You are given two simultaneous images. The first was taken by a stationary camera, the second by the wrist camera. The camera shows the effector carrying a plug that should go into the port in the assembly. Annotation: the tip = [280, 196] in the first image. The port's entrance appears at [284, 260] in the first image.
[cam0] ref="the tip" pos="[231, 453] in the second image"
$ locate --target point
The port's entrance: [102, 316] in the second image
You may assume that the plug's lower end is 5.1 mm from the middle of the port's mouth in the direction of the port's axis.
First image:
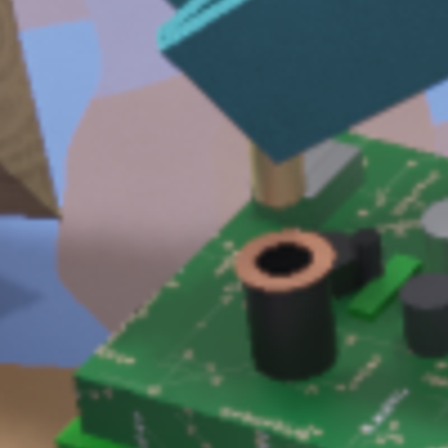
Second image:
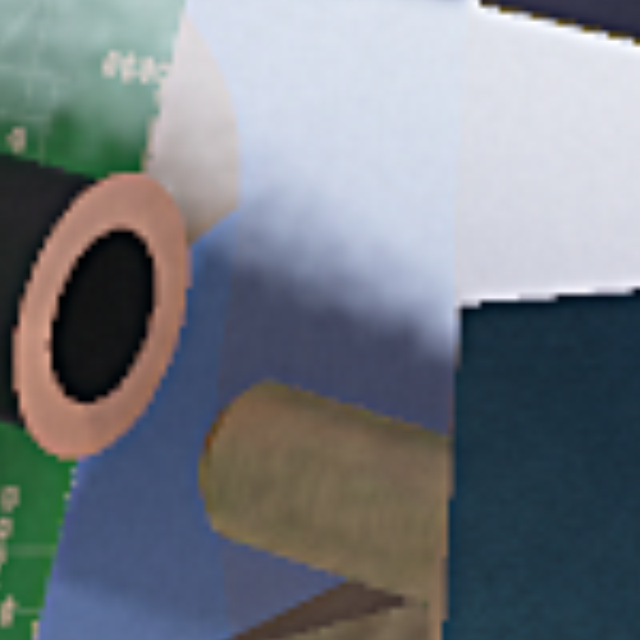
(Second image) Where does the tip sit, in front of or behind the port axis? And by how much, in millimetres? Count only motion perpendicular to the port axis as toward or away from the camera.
2.3 mm behind

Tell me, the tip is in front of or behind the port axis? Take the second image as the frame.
Behind

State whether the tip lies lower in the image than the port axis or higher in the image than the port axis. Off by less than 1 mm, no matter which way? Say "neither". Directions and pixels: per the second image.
Lower

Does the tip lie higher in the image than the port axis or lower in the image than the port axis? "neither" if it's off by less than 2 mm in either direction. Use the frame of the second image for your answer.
Lower
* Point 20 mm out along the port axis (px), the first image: [264, 95]
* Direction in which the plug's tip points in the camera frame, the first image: [0.06, 0.83, 0.55]
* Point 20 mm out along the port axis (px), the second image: [615, 467]
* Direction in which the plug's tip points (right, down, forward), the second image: [-0.78, -0.29, 0.55]
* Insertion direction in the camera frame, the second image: [-0.79, -0.29, 0.54]
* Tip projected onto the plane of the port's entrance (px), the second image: [110, 415]
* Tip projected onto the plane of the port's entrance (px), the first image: [285, 237]
